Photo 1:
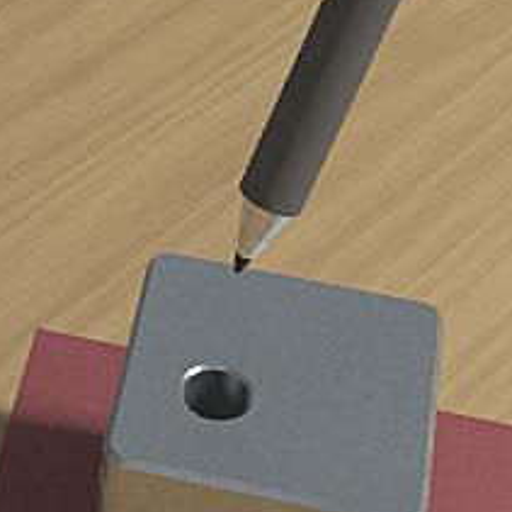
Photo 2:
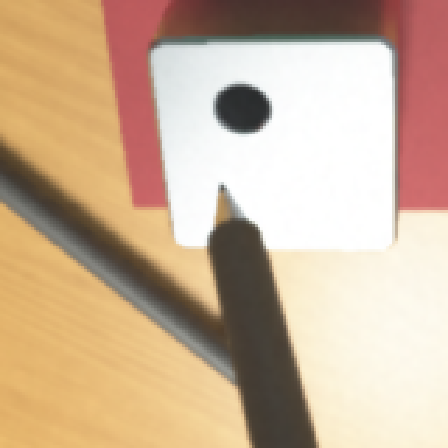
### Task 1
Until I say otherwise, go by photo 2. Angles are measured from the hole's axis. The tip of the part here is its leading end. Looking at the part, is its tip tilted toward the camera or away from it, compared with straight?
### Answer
toward
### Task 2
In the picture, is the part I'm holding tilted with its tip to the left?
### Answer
Yes
